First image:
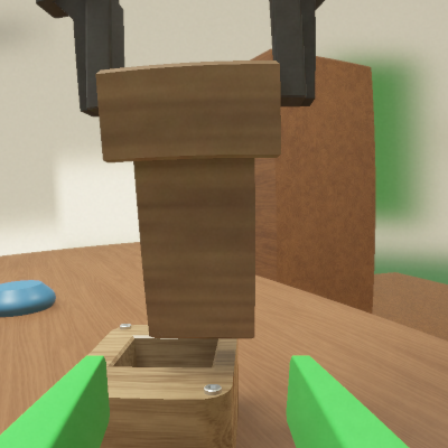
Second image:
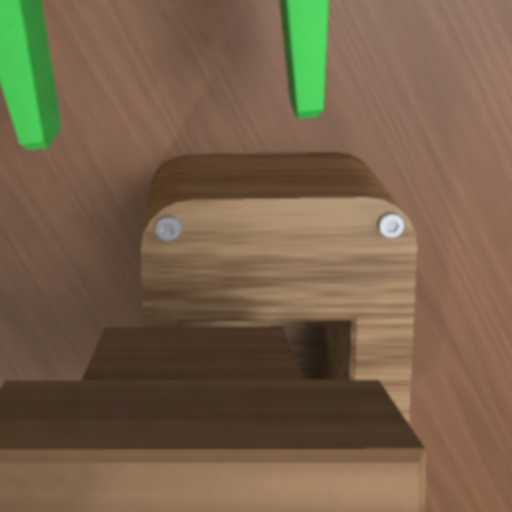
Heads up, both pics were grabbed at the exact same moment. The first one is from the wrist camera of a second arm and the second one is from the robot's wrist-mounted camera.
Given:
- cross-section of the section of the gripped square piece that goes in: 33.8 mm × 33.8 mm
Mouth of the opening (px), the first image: (168, 349)
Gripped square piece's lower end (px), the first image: (206, 316)
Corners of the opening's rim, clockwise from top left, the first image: (134, 336), (218, 336), (211, 366), (111, 365)
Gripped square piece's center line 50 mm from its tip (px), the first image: (200, 173)
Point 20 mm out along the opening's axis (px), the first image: (165, 297)
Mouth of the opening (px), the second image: (265, 400)
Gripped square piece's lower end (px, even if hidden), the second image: (194, 412)
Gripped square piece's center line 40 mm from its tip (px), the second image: (193, 501)
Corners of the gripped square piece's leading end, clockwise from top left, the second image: (111, 331), (275, 330), (277, 493), (114, 493)
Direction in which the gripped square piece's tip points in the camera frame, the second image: [0.04, -0.03, 1.00]
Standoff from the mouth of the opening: 14.2 mm
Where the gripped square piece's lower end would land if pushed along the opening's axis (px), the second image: (193, 376)
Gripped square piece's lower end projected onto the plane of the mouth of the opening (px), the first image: (207, 355)
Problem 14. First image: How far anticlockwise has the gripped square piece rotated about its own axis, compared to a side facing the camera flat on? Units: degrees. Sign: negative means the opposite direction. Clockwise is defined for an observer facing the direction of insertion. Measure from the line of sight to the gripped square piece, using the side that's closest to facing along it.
-6
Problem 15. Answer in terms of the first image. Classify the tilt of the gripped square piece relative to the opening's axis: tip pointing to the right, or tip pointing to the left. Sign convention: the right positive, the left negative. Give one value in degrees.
1
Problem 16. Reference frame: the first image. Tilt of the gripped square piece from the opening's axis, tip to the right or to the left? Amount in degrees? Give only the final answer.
Right, 1 degree
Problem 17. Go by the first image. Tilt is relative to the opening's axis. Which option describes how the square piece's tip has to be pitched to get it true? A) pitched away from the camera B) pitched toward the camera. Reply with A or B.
B
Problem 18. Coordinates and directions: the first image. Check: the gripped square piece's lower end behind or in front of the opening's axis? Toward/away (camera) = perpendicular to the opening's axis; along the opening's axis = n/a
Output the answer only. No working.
In front
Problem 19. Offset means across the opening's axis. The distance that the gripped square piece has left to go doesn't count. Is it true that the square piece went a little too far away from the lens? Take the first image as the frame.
No
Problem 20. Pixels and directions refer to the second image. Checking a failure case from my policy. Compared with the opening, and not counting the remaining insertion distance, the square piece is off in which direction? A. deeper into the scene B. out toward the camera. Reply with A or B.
B
